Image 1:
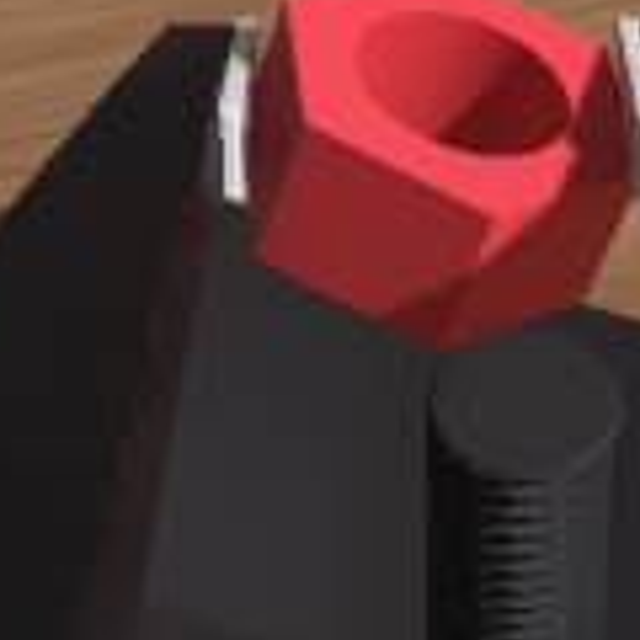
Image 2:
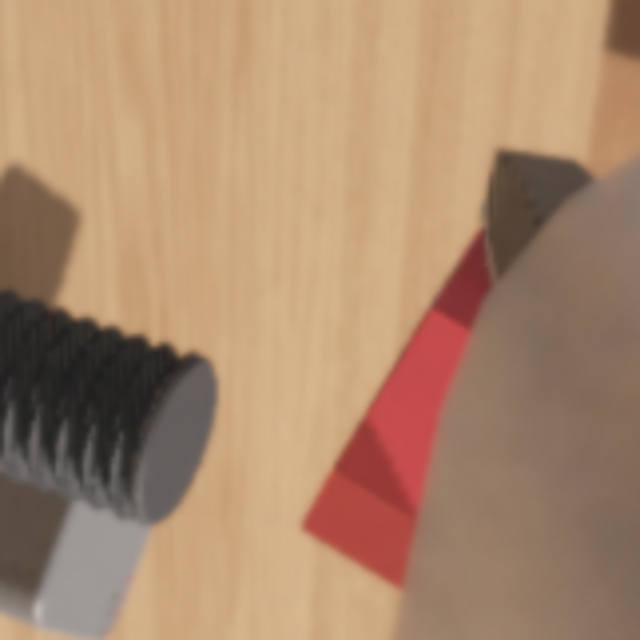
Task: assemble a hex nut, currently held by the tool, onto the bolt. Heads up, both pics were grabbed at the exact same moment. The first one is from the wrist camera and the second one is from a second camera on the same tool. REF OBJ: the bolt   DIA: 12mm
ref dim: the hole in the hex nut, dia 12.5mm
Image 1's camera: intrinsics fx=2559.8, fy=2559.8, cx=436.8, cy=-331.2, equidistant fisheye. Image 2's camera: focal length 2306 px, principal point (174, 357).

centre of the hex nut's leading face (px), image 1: (408, 216)
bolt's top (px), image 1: (525, 399)
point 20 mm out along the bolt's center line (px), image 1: (534, 164)
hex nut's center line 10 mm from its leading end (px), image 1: (462, 84)
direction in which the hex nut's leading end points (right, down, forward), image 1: [-0.30, 0.84, 0.45]
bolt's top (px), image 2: (181, 443)
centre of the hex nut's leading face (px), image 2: (387, 377)
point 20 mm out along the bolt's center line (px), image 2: (475, 544)
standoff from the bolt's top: 11.3 mm
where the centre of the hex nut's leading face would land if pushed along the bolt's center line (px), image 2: (225, 325)
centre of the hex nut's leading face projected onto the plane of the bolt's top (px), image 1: (410, 344)
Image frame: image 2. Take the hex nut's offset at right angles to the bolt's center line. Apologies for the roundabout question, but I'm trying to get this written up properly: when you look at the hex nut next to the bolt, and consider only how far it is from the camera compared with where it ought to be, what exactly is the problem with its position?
It's too far from the camera
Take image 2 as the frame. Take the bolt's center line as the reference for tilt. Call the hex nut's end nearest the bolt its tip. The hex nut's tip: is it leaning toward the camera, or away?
toward
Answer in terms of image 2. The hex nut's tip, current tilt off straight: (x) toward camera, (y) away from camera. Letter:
x
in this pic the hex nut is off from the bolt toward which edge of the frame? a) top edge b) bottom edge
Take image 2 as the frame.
a
